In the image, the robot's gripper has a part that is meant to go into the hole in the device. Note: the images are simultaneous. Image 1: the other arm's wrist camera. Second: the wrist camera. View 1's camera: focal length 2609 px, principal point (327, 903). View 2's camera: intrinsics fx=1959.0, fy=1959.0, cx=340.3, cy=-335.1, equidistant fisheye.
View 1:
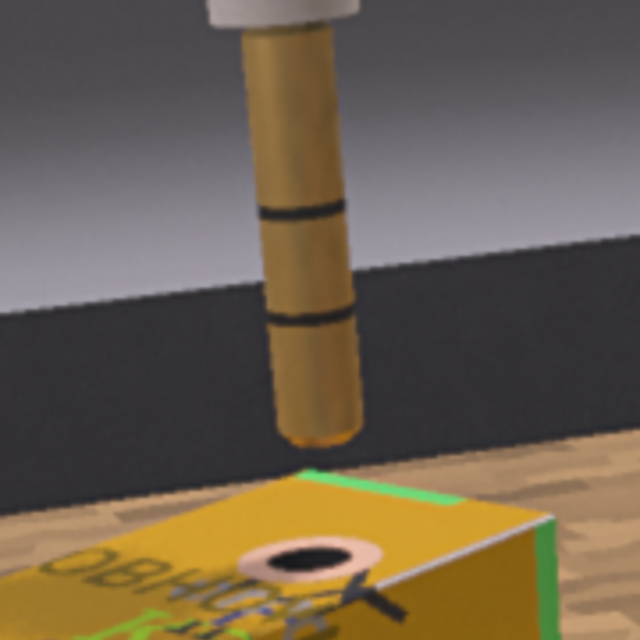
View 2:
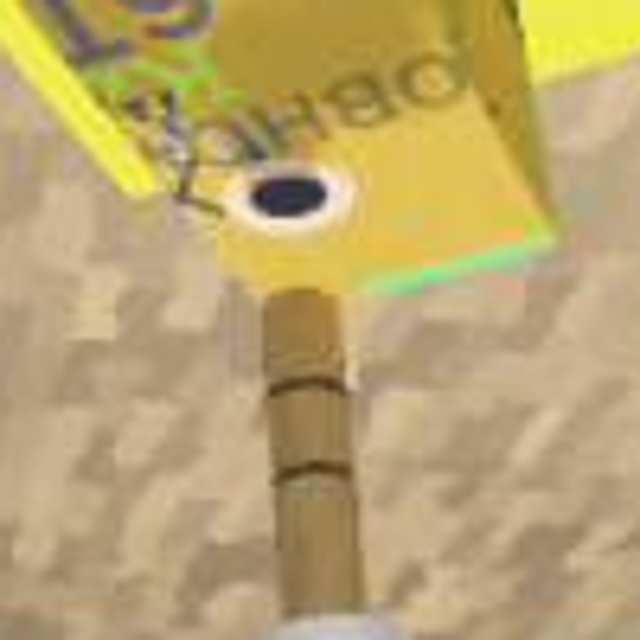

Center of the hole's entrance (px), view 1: (309, 559)
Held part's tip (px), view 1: (322, 438)
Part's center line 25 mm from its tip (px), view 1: (291, 90)
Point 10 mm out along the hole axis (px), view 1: (298, 429)
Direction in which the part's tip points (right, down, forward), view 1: [0.09, 0.91, 0.42]
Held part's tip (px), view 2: (298, 299)
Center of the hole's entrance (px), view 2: (288, 196)
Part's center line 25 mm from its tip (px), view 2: (322, 580)
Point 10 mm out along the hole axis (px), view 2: (296, 298)
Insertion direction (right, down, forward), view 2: [-0.08, -0.64, 0.76]
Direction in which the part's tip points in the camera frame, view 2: [-0.08, -0.64, 0.77]
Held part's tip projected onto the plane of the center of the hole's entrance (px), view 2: (291, 209)
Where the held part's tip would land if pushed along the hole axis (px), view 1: (331, 554)
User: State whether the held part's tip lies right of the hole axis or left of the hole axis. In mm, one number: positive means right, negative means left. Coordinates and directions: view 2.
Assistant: 0
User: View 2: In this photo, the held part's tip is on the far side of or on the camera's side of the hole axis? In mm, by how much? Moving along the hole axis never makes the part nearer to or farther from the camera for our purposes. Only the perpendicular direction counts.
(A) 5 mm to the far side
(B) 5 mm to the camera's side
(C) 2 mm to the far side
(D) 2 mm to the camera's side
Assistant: C
